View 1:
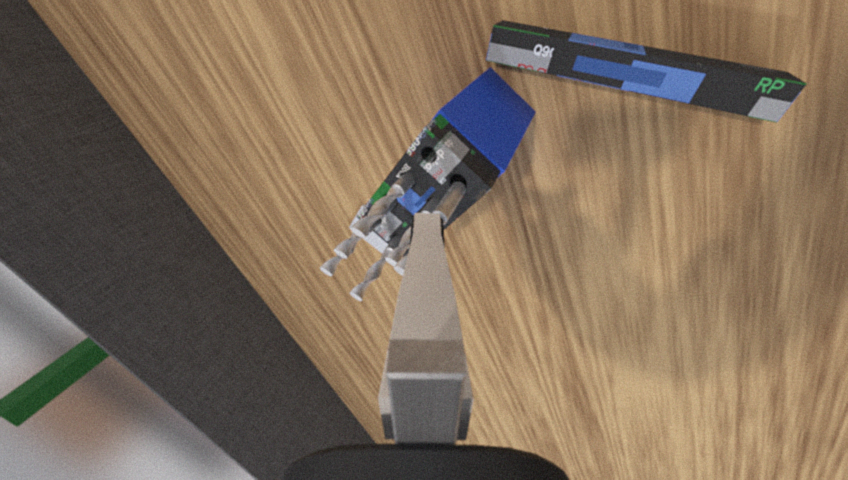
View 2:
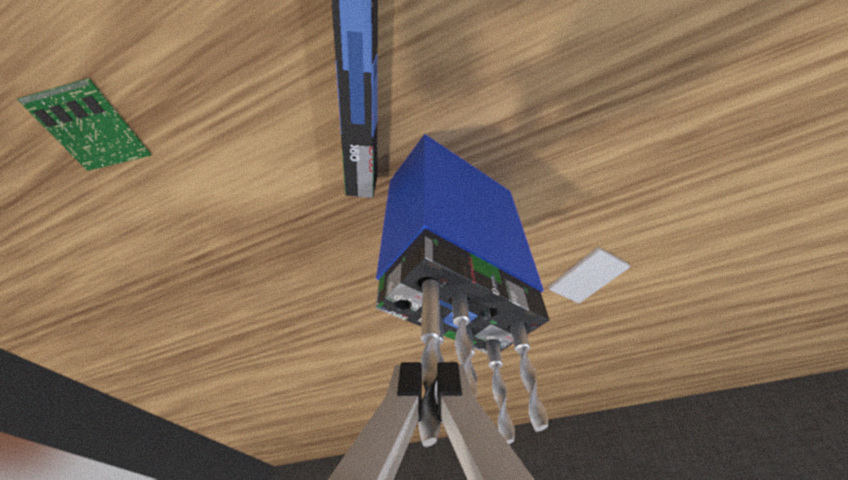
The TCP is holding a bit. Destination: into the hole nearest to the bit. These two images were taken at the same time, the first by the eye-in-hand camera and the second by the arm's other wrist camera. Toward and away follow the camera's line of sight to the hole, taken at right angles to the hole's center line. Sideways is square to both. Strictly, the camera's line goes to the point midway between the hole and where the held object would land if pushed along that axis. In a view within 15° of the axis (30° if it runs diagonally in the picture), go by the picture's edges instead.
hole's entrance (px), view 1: (457, 182)
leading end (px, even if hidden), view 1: (459, 187)
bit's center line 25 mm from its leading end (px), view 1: (443, 210)
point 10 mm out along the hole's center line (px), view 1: (451, 191)
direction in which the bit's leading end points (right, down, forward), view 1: [0.38, -0.56, 0.74]
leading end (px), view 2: (430, 283)
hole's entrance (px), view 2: (426, 284)
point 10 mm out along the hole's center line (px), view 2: (426, 299)
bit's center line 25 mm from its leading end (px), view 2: (430, 325)
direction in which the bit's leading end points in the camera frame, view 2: [0.02, -0.64, 0.76]
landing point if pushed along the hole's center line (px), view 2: (430, 282)
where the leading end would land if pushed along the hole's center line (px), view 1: (459, 186)
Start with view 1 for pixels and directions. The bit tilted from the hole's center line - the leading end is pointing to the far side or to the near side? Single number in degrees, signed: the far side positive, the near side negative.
1
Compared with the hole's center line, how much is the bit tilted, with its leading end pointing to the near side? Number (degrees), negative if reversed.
-1
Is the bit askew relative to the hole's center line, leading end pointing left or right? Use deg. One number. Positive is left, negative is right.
0
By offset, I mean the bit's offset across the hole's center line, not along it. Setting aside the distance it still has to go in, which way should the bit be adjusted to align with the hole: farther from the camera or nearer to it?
Nearer
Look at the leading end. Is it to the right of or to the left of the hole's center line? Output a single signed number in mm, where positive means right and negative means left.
2
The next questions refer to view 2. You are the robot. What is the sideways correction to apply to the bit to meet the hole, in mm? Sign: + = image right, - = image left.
-2 mm
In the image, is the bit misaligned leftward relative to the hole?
No
